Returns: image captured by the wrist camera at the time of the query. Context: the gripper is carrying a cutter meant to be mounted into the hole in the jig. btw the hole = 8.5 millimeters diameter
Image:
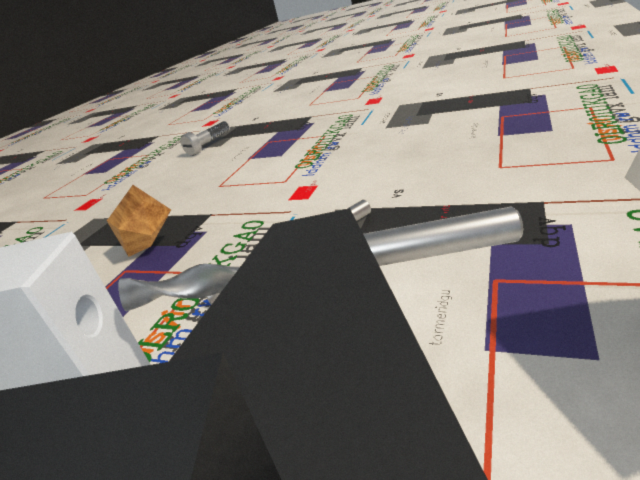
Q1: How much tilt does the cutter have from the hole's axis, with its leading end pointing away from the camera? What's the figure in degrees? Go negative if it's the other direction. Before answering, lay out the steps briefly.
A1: If it were straight, the cutter would be seen about 61° from end-on
It's seen about 61° from end-on
Its rear end leans 61 - 61 = 0°
=> 0

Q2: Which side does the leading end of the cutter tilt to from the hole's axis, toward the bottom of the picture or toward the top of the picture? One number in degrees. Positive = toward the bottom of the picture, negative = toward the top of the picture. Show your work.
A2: Leading end at [123, 295]
50 mm back along its center line: [335, 256]
If it were straight, that would be at [334, 251]
The difference has a component of 5.0 px toward the bottom of the picture
At about 4.49 px/mm, that's 5.0 / 4.49 = 1.1 mm
Its rear end leans asin(1.1 / 50) = 1° that way, so its leading end points toward the top of the picture
=> -1

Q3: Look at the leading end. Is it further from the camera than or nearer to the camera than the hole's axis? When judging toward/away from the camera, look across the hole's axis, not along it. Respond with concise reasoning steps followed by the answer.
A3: Leading end at [123, 295], hole at [89, 315]
Gap along the axis ≈ 5.7 mm
Pushed straight in, it lands at [100, 299]
Its miss has a component of 13.7 px further from the camera
Scale that way ≈ 2.67 px/mm
Offset = 13.7 / 2.67 = 5.1 mm
=> Further

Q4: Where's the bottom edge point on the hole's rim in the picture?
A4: [93, 334]

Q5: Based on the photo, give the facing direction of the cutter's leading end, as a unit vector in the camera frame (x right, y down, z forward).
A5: [-0.98, 0.18, 0.08]

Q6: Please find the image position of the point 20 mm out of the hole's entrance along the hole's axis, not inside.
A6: [175, 298]
